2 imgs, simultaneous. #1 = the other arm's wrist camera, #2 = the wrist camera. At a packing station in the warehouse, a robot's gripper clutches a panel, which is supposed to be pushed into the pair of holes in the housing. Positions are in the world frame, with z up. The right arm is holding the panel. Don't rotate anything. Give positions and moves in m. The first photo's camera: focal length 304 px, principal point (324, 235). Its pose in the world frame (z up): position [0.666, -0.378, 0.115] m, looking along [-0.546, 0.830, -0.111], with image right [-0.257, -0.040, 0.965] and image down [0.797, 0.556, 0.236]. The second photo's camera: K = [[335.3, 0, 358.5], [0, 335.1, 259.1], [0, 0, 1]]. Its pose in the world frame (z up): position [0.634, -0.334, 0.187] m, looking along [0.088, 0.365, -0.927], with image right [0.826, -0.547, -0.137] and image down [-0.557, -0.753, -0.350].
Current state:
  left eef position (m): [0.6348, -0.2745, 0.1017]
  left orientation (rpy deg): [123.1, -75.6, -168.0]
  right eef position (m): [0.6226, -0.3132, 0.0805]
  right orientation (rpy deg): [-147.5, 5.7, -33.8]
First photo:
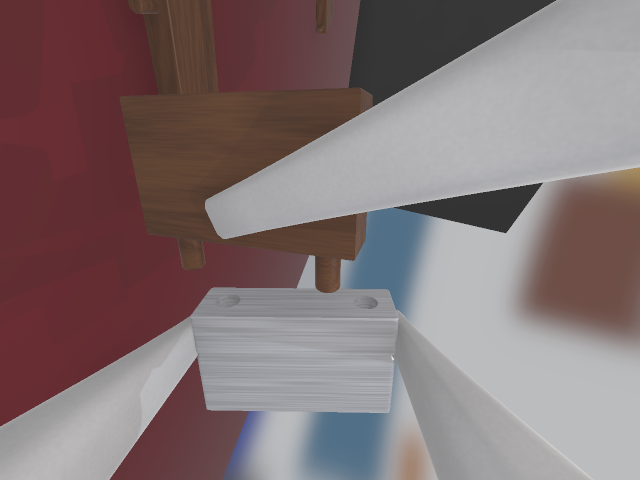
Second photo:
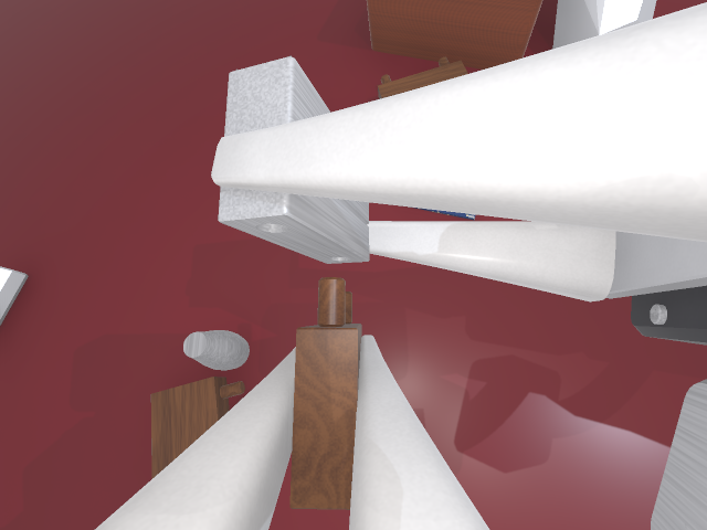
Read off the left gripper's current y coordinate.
-0.2745 m
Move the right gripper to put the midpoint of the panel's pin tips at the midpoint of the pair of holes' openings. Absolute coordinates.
[0.6229, -0.3029, 0.0922]
